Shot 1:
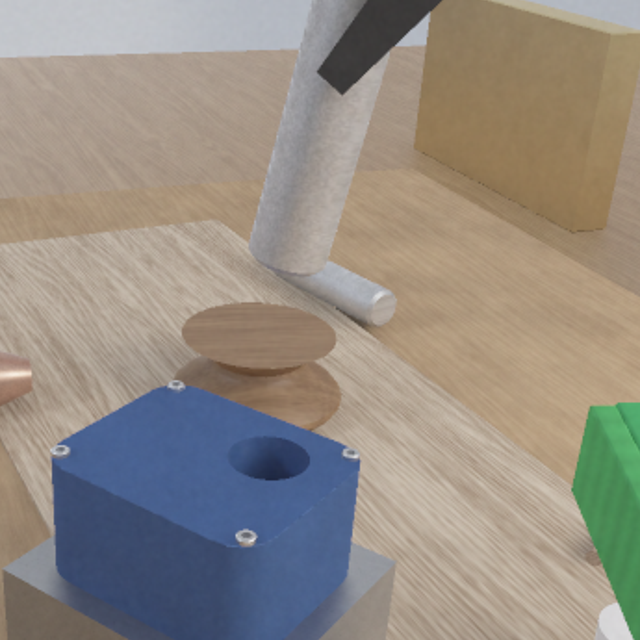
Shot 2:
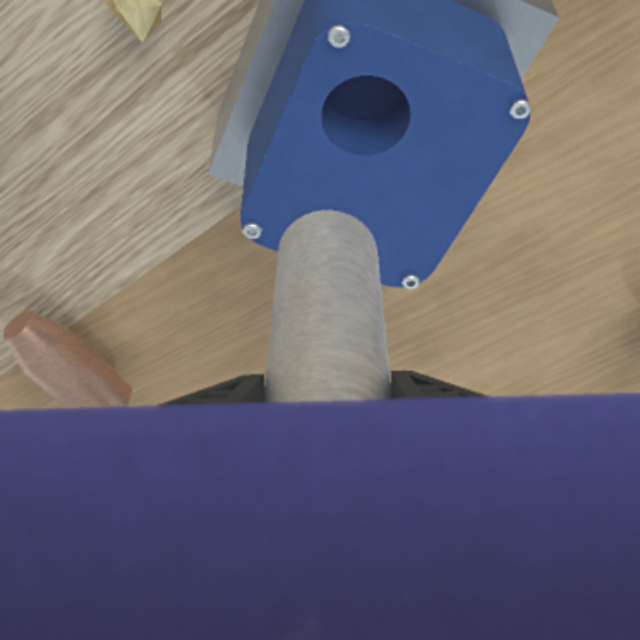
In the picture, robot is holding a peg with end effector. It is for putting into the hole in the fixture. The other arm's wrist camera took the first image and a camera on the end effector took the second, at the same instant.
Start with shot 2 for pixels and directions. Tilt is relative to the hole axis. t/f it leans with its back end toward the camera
true
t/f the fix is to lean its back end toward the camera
false
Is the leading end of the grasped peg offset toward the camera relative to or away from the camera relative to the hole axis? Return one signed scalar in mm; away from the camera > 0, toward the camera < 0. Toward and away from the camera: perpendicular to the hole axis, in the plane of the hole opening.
0.2
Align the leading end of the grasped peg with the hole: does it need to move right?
Yes
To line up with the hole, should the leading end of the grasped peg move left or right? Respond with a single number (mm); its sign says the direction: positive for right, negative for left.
11.2
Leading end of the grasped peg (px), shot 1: (285, 261)
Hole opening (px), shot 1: (268, 457)
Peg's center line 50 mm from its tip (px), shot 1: (333, 89)
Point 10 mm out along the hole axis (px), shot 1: (270, 428)
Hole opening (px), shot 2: (365, 116)
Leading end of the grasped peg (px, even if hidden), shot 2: (327, 251)
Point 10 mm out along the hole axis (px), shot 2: (367, 136)
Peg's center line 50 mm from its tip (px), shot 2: (327, 379)
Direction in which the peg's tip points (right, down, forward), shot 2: [-0.01, -0.55, 0.84]
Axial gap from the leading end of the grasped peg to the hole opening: 58.3 mm
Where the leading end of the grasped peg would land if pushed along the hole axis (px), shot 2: (325, 119)
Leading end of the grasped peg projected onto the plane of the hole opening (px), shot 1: (273, 438)
